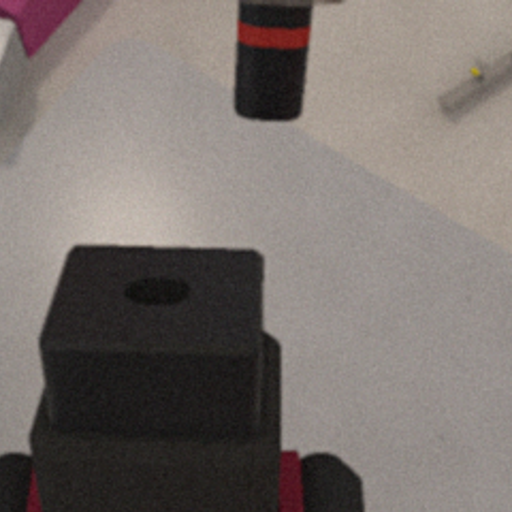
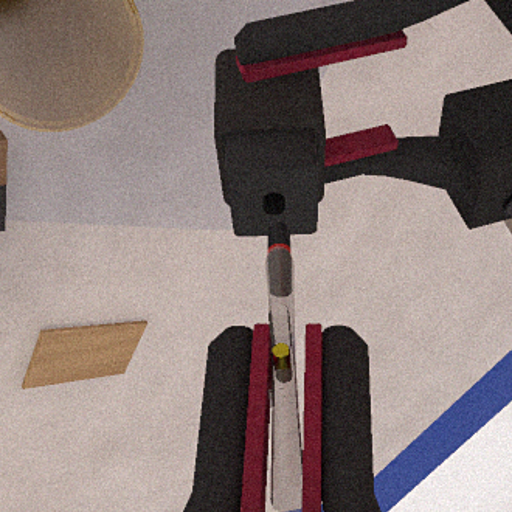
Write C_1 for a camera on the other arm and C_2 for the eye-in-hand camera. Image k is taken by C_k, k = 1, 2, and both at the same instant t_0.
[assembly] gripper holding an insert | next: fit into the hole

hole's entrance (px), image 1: [158, 291]
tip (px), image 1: [267, 112]
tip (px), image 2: [278, 232]
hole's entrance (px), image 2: [273, 204]
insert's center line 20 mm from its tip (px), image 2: [283, 371]
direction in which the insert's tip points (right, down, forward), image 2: [-0.07, -0.83, 0.55]
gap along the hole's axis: 11.2 mm
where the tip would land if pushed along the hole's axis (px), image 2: [275, 167]
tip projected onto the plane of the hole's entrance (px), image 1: [260, 298]
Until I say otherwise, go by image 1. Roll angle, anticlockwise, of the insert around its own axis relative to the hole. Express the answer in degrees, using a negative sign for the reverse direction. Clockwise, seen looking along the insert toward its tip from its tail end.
+2
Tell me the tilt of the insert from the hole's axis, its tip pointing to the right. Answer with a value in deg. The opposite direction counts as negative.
-2
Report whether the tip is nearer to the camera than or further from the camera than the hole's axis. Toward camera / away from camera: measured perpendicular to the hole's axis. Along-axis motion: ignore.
nearer
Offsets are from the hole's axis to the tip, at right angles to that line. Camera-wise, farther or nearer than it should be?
Nearer
